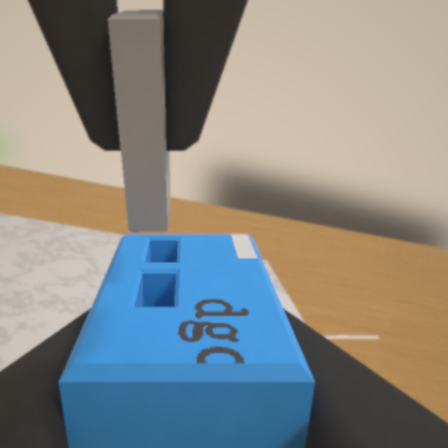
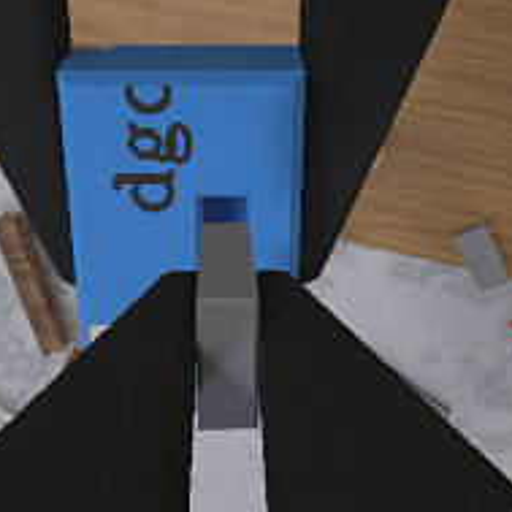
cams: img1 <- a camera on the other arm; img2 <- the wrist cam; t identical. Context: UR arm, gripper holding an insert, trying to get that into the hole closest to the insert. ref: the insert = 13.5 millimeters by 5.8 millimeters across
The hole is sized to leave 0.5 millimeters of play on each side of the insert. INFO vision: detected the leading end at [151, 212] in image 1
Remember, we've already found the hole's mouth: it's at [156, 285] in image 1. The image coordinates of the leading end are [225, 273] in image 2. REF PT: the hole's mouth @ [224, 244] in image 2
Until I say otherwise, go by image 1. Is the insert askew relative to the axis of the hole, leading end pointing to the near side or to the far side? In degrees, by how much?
Far side, 10 deg

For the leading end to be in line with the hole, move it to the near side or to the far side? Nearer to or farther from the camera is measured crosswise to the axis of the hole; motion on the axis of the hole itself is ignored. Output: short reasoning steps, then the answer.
Image 1: leading end at [151, 212], hole at [156, 285]
Image 2: leading end at [225, 273], hole at [224, 244]
Let g be the gap along the axis, d the offset away from image 1's camera, and s the offset to the right in image 1
s ≈ -0.5 mm
In image 1 it looks 11.7 mm out along the axis: 0.9 g + 0.43 d = 11.7
In image 2 it looks 3.7 mm out along the axis: 0.45 g + 0.89 d + 0.08 s = 3.7
Solving: g = 14.5 mm, d = -3.1 mm
=> Far side
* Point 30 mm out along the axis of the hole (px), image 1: [150, 108]
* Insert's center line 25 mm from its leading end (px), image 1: [140, 34]
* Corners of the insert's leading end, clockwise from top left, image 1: [139, 196], [168, 196], [165, 231], [131, 231]
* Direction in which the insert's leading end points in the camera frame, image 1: [0.01, 0.83, 0.56]
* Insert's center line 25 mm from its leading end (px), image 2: [227, 356]
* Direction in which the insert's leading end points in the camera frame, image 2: [-0.03, -0.25, 0.97]
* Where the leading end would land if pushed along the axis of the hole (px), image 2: [225, 224]
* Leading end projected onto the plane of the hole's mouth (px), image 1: [154, 293]

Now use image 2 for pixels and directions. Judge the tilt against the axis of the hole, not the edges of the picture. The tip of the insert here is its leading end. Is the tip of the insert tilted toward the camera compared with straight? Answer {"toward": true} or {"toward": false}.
{"toward": false}
